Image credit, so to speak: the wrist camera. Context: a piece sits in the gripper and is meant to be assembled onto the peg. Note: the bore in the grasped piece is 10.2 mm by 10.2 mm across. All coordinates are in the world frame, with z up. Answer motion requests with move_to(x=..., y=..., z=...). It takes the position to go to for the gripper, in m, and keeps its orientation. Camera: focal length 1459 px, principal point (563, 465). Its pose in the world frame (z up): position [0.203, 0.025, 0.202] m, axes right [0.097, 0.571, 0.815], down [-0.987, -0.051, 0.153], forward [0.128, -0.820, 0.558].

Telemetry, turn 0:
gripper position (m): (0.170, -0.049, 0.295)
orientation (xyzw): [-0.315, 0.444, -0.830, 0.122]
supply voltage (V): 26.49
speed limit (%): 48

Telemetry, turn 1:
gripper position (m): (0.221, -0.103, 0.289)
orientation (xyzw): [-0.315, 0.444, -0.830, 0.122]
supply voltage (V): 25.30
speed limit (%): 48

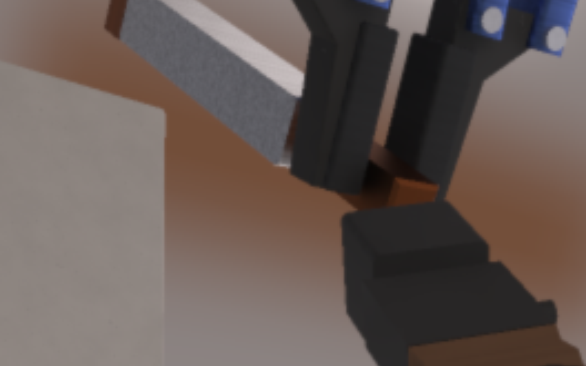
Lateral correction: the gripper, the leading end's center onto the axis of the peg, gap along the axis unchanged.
move_to(x=0.220, y=-0.109, z=0.322)
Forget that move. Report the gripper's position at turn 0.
(0.170, -0.049, 0.295)
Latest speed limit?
48%
